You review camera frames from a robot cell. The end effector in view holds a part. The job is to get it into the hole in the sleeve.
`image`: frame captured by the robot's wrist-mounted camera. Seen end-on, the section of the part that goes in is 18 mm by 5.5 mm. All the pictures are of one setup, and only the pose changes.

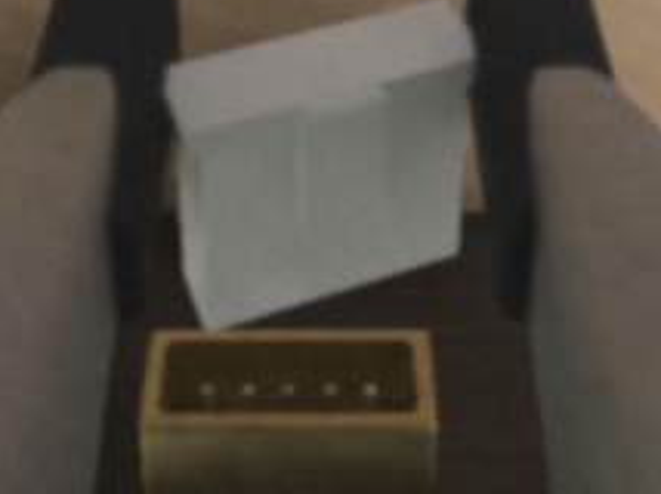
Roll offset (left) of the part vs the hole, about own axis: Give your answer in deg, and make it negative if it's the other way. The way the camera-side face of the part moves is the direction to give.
-21

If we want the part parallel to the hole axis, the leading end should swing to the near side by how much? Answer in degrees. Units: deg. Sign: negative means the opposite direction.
0

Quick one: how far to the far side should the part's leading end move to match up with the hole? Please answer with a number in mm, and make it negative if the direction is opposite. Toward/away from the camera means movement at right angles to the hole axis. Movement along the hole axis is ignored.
1
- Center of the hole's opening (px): [288, 375]

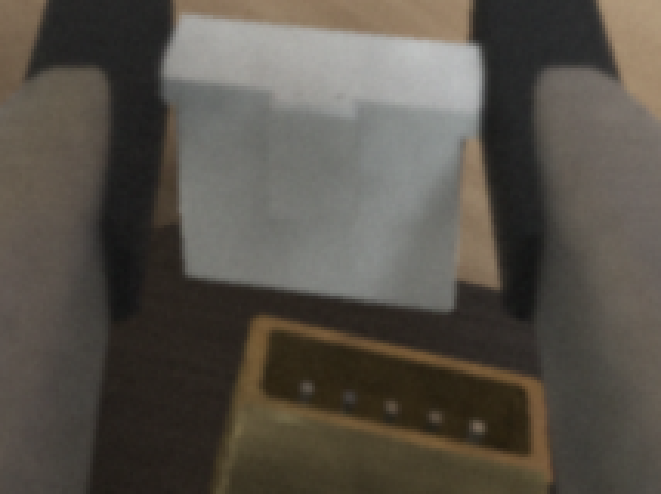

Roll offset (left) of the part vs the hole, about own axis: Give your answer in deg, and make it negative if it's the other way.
4

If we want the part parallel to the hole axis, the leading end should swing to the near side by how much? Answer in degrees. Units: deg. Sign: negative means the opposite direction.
9

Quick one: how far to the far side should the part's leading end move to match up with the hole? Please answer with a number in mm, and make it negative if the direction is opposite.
-1
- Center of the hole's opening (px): [397, 390]

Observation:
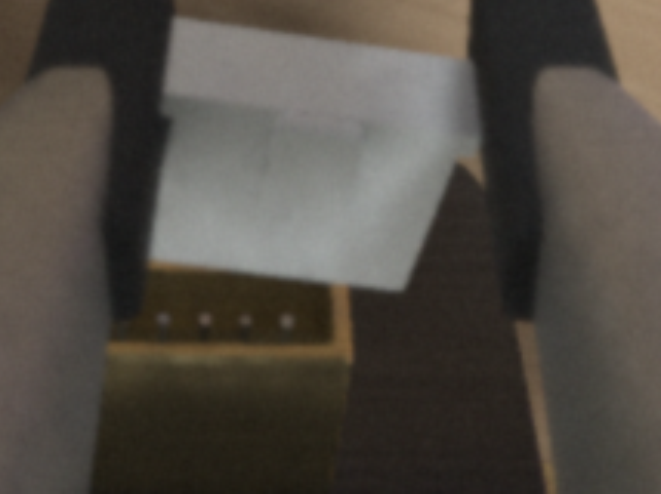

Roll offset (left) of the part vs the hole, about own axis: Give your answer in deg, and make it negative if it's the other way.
3

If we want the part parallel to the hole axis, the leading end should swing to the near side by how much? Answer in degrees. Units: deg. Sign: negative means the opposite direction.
4

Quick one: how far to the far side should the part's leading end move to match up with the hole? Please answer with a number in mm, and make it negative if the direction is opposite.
0
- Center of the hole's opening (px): [205, 306]
